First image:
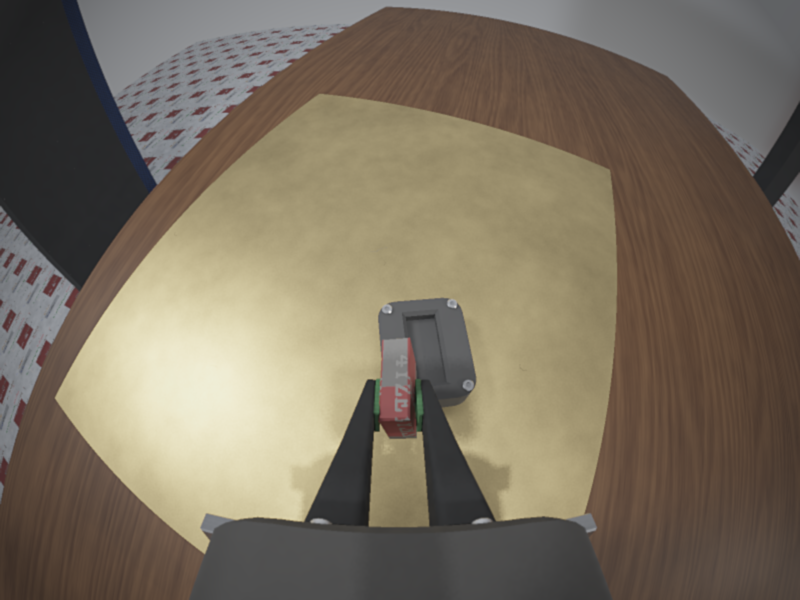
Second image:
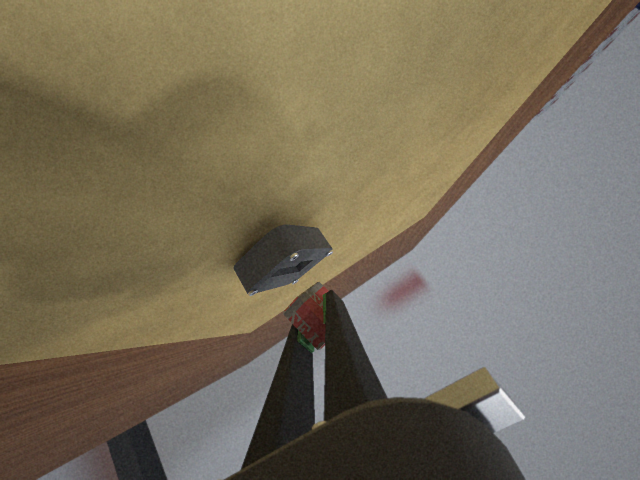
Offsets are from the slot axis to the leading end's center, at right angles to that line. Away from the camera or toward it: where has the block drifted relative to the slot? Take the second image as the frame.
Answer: Toward it

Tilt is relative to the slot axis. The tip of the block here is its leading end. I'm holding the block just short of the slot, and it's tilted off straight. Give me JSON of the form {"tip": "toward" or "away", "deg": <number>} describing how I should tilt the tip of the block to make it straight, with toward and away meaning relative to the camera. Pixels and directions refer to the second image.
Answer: {"tip": "away", "deg": 4}

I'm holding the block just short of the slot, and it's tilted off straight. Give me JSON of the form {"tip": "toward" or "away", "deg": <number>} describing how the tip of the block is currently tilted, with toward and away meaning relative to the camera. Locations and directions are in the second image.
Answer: {"tip": "toward", "deg": 4}

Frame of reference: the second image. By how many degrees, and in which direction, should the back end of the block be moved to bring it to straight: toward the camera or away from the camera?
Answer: 4°, toward the camera

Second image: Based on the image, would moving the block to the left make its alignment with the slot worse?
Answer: Yes

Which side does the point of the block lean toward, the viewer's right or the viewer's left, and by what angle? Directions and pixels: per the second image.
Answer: The viewer's left, 13°

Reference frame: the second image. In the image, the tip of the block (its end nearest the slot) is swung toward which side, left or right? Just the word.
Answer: left

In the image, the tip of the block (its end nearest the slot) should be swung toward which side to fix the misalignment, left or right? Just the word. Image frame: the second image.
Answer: right
